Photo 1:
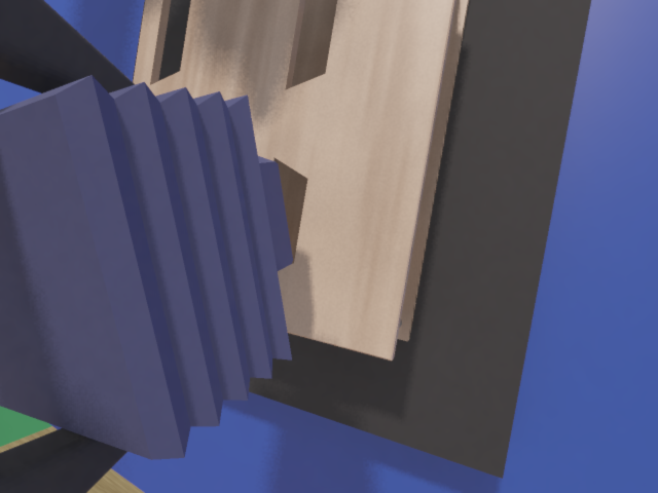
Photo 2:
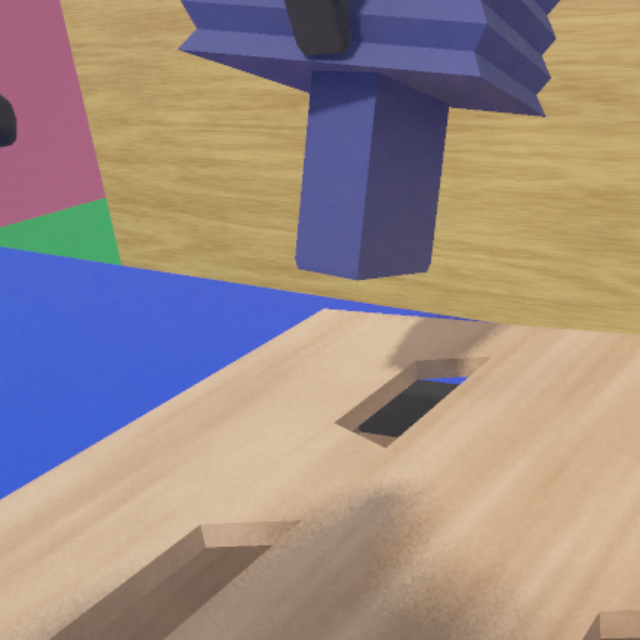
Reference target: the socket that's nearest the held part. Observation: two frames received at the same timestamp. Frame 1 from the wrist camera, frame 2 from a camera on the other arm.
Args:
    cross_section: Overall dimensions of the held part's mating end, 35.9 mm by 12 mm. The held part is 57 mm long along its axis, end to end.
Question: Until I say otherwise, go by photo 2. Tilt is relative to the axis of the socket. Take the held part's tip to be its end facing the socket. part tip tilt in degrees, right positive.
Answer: -14

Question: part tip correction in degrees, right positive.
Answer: 14

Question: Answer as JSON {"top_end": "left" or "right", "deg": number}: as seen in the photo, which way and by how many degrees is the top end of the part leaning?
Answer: {"top_end": "right", "deg": 14}

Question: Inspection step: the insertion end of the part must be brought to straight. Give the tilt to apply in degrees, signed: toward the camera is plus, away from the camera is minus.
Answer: -12°

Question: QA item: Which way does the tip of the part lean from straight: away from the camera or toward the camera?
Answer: The tip leans 12° toward the camera.

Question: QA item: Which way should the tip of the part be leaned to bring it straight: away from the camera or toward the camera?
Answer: The tip should be leaned 12° away from the camera.

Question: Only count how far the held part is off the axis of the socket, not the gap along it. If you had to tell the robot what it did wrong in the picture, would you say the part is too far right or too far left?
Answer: I'd say it's too far left.

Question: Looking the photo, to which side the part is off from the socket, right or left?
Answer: Left

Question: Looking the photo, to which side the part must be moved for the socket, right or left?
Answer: Right

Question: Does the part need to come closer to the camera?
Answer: Yes.

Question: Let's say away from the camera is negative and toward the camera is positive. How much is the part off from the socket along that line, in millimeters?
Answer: -4 mm
